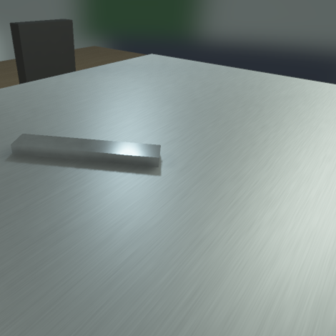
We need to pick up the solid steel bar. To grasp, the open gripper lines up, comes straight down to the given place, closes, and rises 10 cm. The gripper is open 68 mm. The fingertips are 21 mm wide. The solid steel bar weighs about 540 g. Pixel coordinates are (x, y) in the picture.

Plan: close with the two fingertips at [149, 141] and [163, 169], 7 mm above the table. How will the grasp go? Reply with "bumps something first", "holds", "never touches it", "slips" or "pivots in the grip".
pivots in the grip
